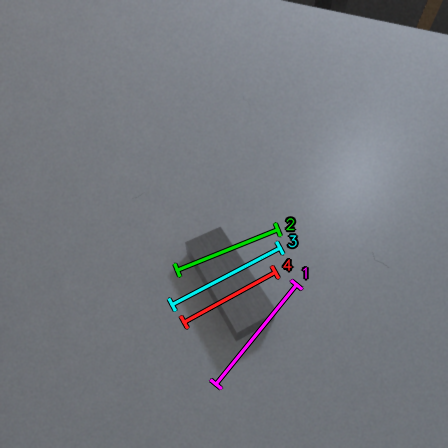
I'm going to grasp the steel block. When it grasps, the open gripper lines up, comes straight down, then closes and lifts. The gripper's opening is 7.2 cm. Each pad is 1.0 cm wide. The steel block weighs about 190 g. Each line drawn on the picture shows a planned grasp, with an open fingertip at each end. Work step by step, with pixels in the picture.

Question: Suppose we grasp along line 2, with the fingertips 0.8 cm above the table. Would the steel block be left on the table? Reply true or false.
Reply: Open fingertips: (177, 270) and (277, 229)
Way in: clear.
The fingers overlap it by 0.7 cm from their tips.
Width at the pads: 2.6 cm
Once gripped, the pads press on it about 5° from head-on.
Weight: about 190 g
Center of mass: (227, 280), 1.9 cm horizontally from the middle of where it's gripped
The pads can hold that.
Answer: false
